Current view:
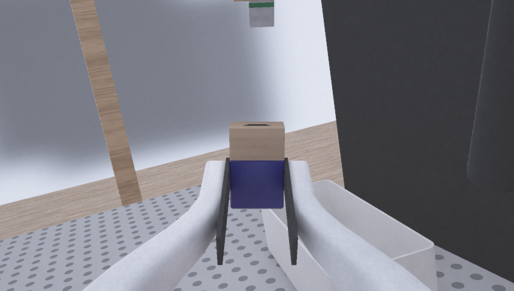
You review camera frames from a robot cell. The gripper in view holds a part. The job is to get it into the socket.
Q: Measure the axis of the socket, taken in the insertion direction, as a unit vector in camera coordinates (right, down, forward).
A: [0.00, 0.96, 0.27]

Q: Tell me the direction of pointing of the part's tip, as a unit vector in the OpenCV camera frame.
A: [0.02, 0.80, 0.61]

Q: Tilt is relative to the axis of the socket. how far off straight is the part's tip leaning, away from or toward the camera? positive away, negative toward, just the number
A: +21.7°

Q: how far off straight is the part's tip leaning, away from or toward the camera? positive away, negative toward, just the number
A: +21.7°

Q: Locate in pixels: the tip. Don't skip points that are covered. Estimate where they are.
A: x=261, y=26

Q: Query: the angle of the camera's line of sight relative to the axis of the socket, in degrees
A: 77.2°

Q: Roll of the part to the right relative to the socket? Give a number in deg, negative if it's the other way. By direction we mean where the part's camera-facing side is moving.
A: +2.1

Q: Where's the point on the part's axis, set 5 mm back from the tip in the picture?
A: x=261, y=7

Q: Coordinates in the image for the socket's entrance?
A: x=257, y=124

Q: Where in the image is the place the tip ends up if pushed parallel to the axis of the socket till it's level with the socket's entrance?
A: x=261, y=124
